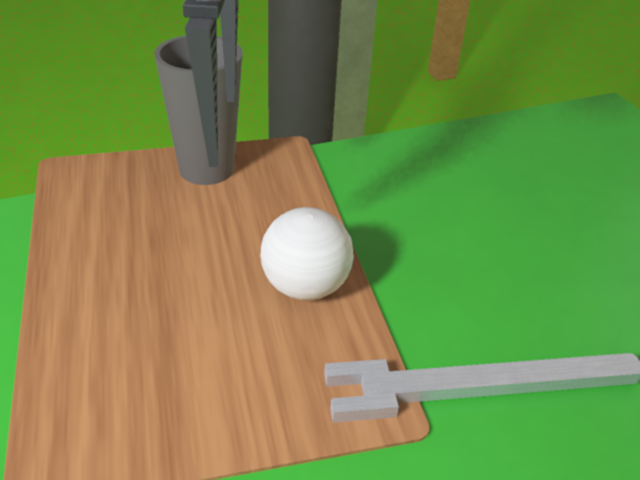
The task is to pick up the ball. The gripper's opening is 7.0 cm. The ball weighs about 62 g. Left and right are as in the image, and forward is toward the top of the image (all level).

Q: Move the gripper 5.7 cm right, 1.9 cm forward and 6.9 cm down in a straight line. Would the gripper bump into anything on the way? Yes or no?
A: Yes
